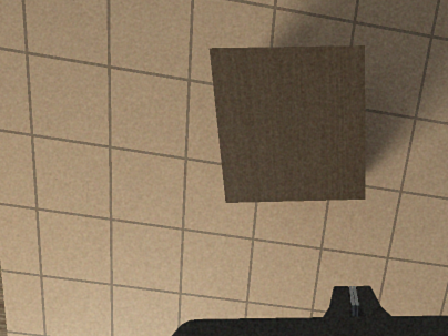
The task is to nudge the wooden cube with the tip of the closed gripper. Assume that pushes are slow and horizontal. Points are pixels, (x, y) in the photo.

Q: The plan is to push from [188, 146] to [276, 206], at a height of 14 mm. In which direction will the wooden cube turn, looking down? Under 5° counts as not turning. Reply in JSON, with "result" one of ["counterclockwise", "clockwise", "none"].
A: {"result": "counterclockwise"}
